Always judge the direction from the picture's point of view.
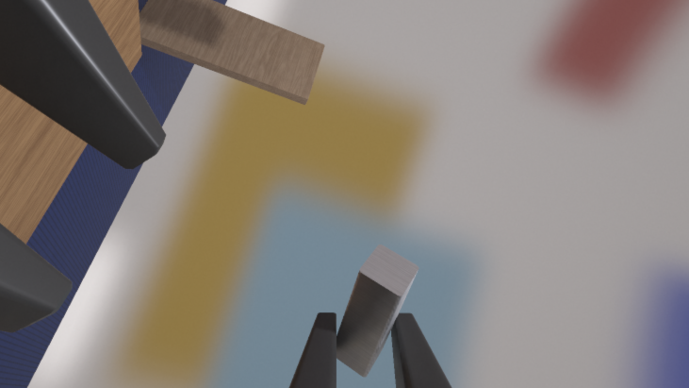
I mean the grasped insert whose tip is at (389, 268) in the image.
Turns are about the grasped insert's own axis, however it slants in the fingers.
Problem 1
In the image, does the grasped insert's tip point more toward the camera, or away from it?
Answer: Toward

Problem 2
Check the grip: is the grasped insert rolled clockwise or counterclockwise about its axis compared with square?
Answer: Clockwise

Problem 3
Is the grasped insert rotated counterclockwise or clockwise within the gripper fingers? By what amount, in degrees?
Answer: Clockwise, 31°
